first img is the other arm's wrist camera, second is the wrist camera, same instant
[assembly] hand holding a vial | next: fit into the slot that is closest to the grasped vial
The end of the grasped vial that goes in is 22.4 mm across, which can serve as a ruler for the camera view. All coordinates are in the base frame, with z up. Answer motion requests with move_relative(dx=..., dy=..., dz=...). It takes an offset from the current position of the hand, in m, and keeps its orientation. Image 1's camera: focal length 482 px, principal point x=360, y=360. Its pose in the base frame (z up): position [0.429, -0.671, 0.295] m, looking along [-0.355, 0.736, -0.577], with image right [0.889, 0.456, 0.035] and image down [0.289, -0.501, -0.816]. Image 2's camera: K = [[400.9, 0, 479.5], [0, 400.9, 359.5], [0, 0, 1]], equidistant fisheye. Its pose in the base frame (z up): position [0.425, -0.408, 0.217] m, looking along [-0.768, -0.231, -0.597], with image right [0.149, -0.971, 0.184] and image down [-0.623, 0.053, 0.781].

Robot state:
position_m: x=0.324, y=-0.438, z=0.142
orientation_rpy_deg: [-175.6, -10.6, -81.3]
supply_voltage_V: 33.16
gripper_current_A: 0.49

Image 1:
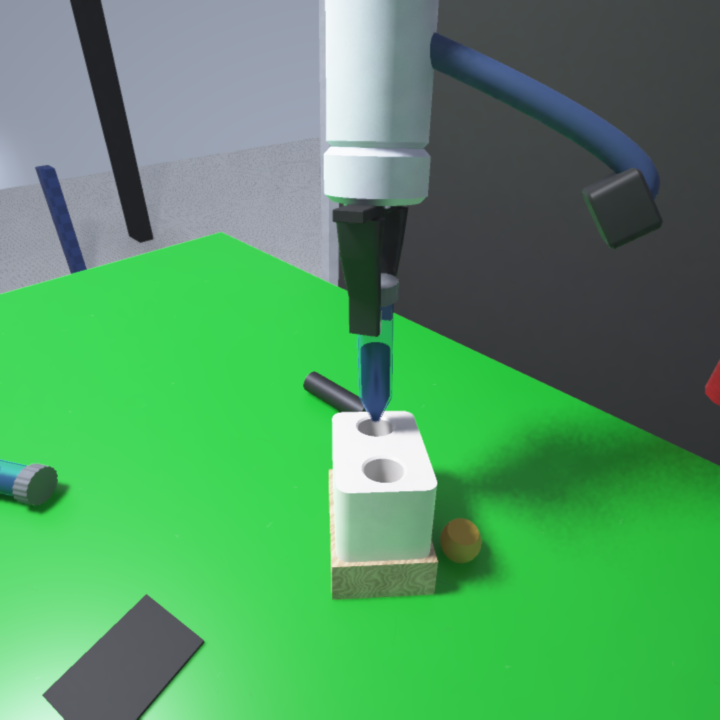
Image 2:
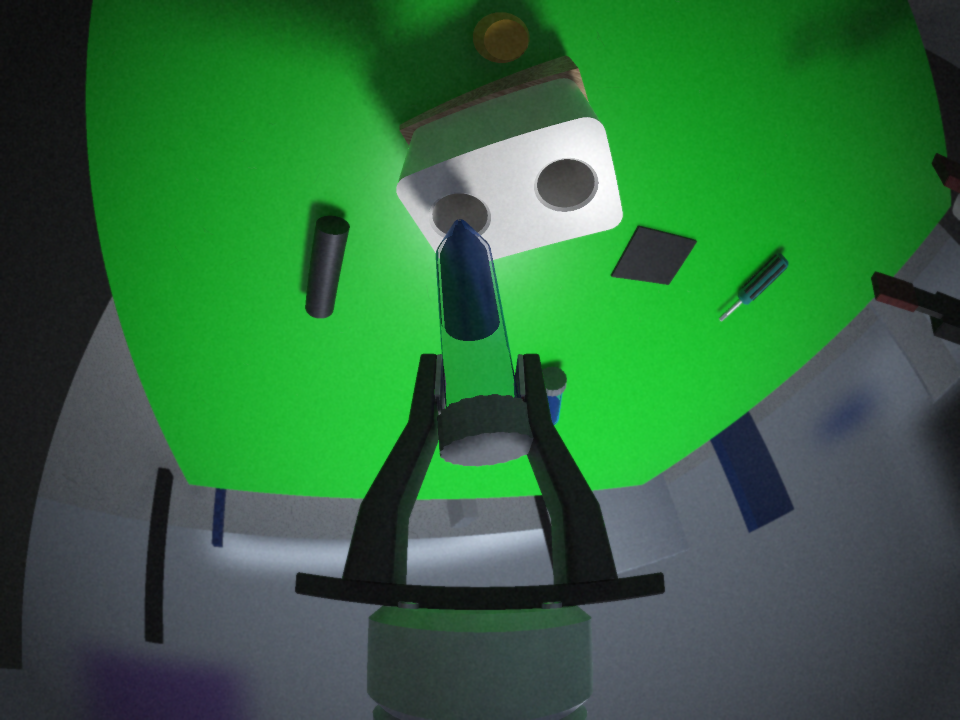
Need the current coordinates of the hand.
x=0.324, y=-0.438, z=0.142
